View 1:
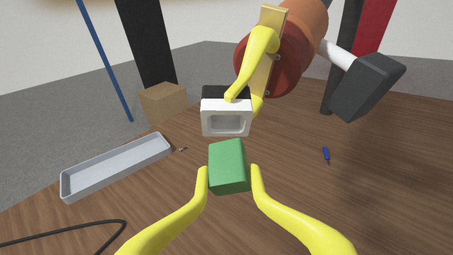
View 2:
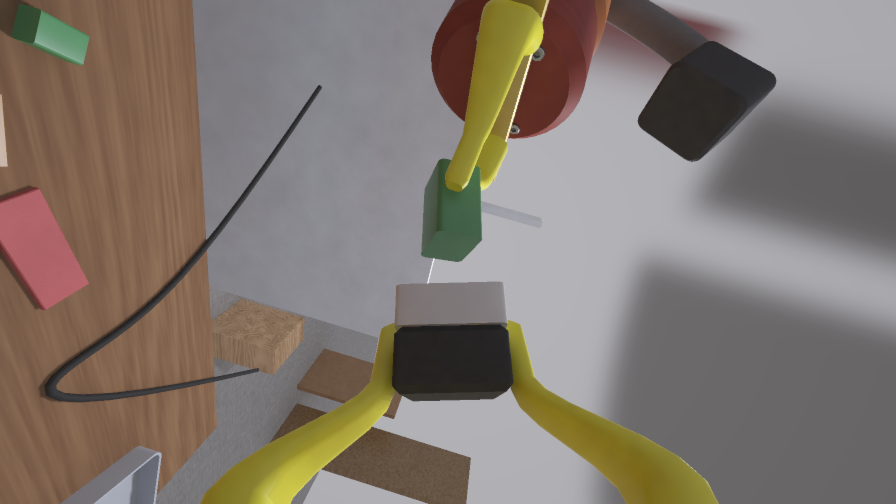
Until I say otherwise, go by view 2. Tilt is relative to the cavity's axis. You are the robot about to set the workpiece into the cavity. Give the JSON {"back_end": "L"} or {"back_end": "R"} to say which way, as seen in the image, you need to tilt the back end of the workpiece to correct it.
{"back_end": "L"}
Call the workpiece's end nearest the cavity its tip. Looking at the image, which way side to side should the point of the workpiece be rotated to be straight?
Right
